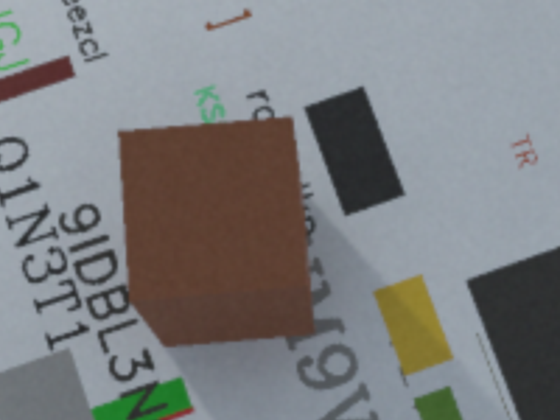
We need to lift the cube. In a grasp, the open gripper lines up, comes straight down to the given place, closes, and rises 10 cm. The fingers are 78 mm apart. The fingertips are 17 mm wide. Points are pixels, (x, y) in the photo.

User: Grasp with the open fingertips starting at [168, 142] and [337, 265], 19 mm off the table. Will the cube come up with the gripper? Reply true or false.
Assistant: false
